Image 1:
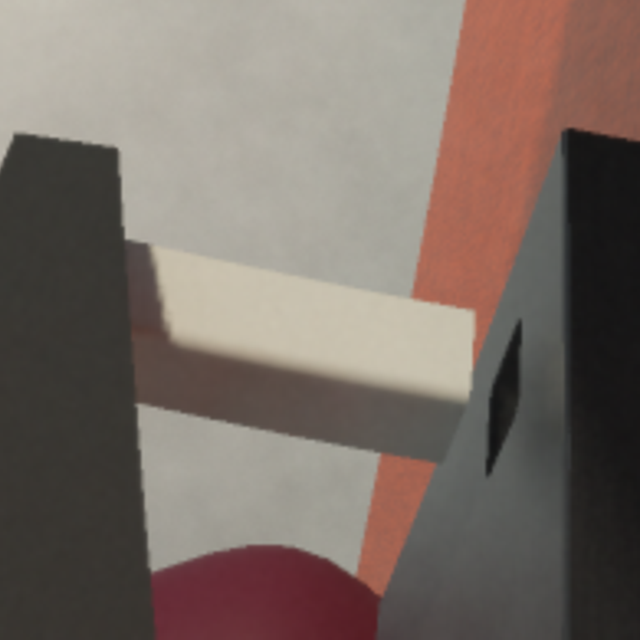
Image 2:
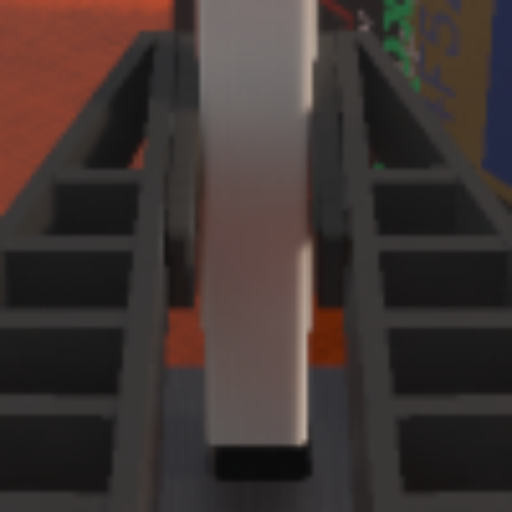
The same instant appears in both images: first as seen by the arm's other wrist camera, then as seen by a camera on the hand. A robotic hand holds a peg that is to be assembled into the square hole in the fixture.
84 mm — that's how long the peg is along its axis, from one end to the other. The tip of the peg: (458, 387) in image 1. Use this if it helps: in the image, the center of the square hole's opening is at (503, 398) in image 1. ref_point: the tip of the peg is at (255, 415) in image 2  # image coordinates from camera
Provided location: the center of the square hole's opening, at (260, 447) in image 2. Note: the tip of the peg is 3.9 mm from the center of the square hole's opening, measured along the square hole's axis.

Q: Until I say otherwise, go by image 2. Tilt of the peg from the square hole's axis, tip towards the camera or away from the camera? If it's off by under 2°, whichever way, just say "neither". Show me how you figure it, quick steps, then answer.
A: If it were straight, the peg would be seen about 52° from end-on
It's seen about 52° from end-on
Its tail end leans 52 - 52 = 0°
So: neither
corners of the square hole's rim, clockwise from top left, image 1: (521, 312), (519, 406), (485, 483), (490, 390)
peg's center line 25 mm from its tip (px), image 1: (165, 328)
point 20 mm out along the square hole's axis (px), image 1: (269, 353)
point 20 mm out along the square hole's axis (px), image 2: (260, 291)
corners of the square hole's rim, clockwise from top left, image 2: (211, 416), (309, 416), (311, 480), (209, 480)
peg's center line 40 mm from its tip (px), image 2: (255, 73)
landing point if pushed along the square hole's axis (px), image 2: (255, 443)
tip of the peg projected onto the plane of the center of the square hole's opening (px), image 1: (502, 395)
